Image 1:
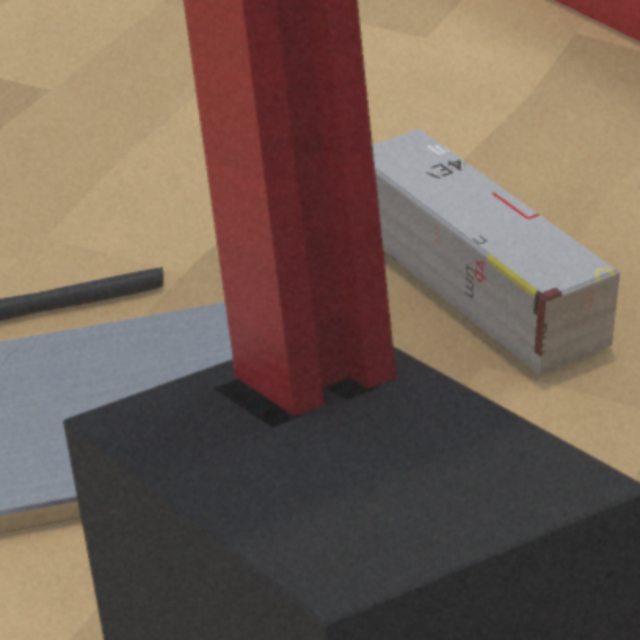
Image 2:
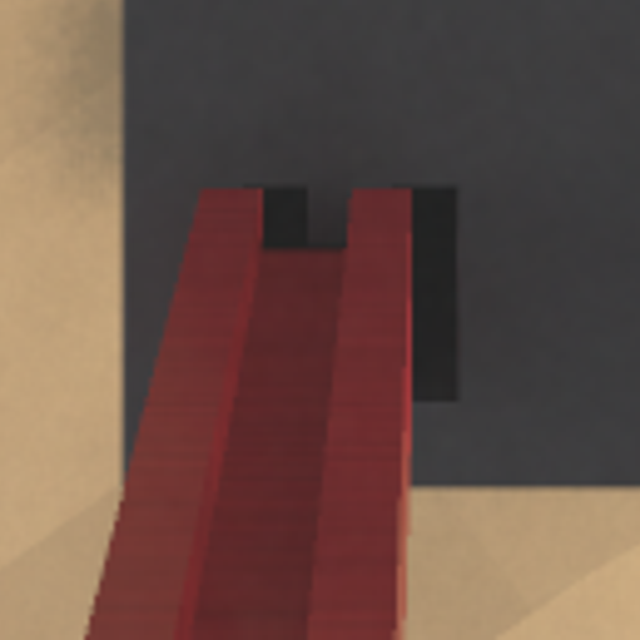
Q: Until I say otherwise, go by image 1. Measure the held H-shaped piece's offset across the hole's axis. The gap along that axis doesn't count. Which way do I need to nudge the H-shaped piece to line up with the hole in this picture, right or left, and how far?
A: Left, 3 mm

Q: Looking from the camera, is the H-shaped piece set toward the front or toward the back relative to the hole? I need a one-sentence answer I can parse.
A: It is set toward the back.

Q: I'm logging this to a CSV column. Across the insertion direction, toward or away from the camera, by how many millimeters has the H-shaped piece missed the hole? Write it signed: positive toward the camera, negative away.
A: -1

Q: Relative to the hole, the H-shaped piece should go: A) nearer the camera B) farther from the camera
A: A
